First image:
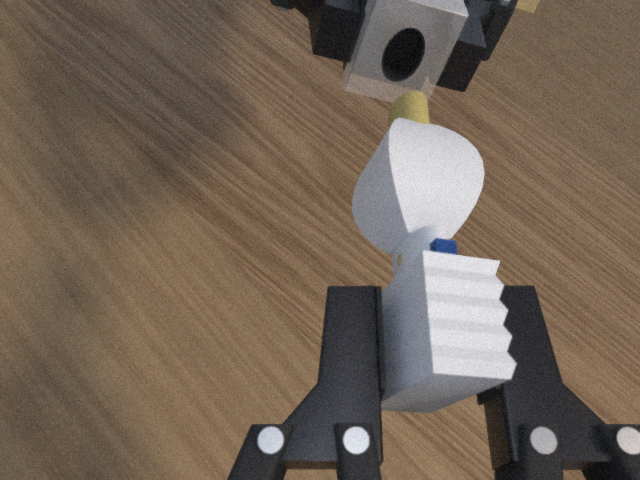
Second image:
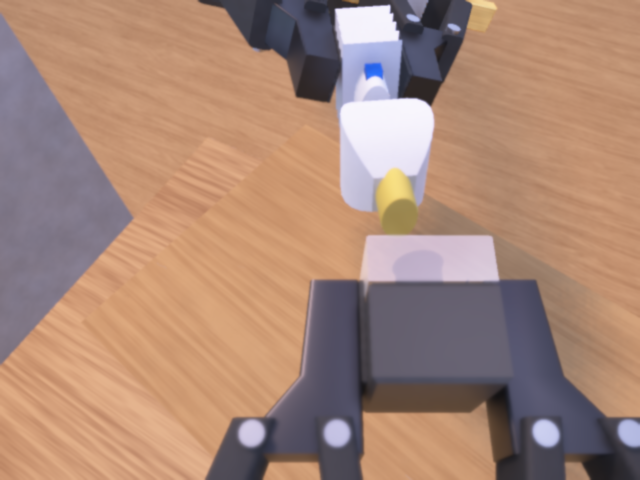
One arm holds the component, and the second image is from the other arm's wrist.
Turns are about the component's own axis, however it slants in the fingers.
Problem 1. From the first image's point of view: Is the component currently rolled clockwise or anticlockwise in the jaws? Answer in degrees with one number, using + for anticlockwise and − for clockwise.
-17
